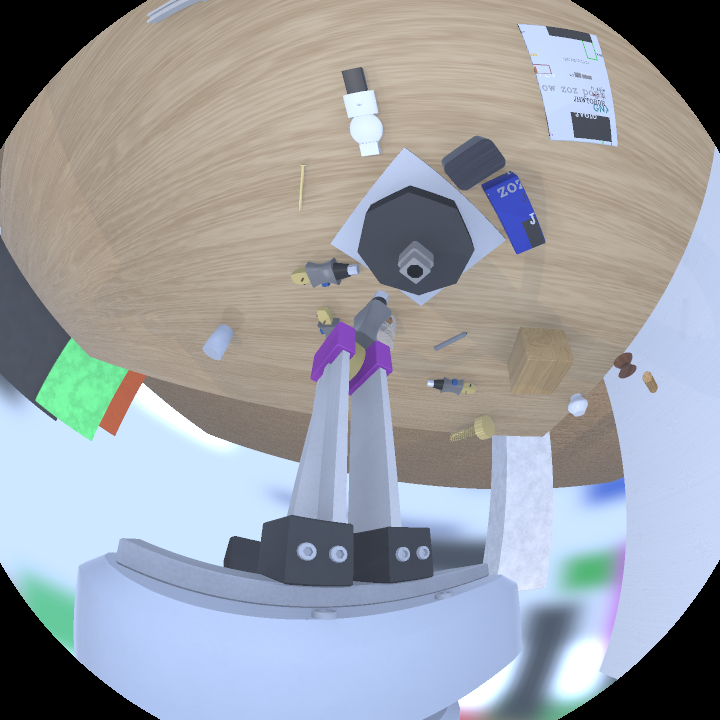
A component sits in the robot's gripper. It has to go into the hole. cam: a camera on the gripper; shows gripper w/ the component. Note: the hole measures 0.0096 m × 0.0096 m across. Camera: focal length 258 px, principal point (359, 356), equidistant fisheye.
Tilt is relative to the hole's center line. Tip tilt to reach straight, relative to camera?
3° toward the camera.
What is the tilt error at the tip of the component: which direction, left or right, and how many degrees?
Right, 8°
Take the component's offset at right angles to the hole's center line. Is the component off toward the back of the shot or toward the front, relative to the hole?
Toward the back
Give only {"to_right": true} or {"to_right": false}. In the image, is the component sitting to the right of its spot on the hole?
{"to_right": false}
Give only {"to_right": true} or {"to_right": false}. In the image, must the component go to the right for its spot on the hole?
{"to_right": true}
